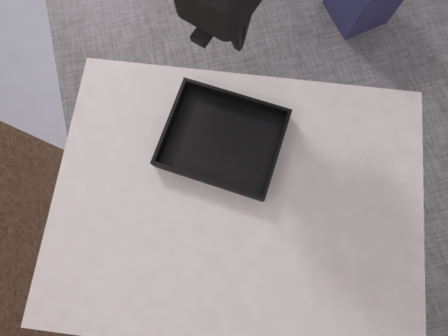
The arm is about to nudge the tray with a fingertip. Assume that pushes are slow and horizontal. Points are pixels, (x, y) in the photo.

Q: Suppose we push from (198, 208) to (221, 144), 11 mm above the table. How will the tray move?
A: It slides along with almost no turn.
